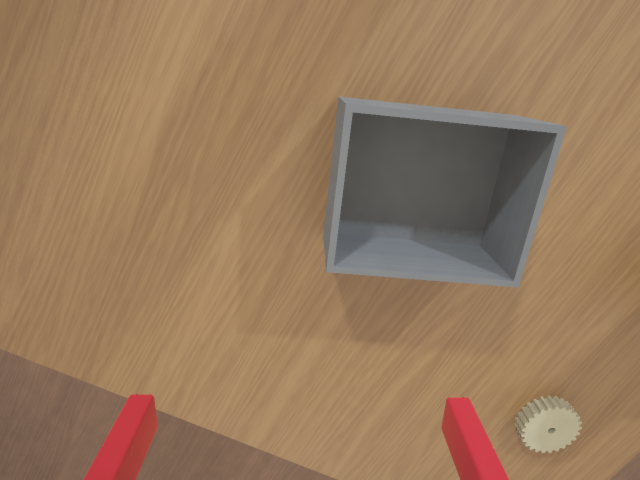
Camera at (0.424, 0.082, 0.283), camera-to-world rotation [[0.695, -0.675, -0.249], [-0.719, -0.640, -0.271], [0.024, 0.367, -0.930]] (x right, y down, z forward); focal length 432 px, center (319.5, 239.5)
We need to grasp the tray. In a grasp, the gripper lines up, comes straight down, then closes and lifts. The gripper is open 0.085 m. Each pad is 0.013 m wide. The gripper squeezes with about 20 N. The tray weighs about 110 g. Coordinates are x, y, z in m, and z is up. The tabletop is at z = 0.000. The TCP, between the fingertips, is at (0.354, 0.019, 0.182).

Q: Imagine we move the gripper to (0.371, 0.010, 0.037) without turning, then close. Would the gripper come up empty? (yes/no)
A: no

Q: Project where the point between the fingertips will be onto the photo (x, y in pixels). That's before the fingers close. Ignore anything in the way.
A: (335, 225)

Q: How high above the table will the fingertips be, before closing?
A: 0.037 m

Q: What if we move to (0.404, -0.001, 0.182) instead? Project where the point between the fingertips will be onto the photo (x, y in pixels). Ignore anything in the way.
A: (474, 343)

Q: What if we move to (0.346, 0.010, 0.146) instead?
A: (305, 366)

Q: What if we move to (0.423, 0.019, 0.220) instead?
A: (565, 339)
